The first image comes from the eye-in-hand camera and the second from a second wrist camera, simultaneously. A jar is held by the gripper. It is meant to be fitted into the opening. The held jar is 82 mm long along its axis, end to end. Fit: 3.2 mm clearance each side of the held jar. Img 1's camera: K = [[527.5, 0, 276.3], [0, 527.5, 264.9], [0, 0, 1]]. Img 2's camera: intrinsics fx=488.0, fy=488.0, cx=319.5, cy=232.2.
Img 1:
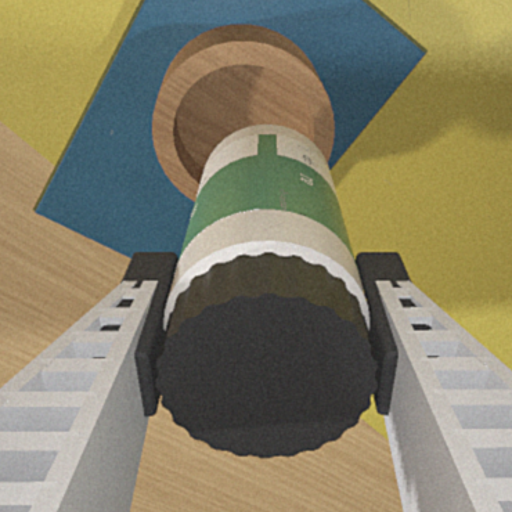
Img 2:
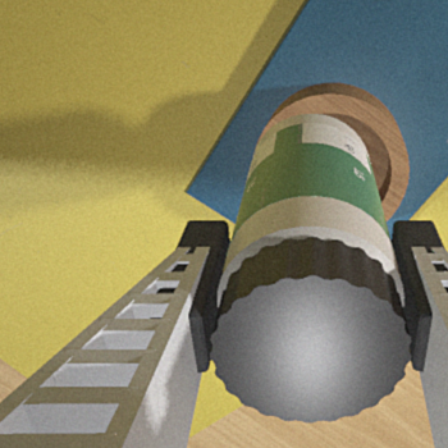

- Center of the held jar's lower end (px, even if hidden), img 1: (267, 185)
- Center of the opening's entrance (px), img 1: (244, 137)
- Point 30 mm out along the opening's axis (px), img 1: (247, 180)
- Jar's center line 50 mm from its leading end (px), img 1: (267, 276)
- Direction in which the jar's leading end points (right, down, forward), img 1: [-0.02, -0.52, 0.86]
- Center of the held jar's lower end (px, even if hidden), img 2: (311, 168)
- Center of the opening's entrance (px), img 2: (330, 174)
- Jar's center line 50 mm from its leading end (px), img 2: (311, 255)
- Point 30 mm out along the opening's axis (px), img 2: (327, 207)
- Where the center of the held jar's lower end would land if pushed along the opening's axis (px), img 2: (314, 152)
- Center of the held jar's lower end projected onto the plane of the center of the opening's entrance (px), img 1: (263, 160)

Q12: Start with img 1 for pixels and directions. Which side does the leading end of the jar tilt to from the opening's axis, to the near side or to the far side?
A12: Far side

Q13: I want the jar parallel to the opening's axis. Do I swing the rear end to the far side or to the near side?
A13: Far side

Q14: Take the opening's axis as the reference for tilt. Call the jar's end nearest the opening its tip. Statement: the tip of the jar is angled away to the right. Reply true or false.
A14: true

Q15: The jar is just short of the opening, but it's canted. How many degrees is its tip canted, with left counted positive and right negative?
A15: -3°

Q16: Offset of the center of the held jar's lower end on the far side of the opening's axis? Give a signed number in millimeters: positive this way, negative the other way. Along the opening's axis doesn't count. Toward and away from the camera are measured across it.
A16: 8.4

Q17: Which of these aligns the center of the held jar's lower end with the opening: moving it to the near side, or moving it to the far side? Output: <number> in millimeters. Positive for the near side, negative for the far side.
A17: 8.4
